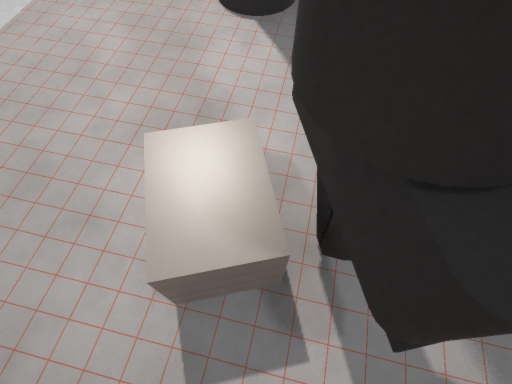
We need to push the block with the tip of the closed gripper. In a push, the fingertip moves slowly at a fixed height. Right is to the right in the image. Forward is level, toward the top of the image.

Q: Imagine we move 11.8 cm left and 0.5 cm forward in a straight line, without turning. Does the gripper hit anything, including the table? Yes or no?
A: Yes
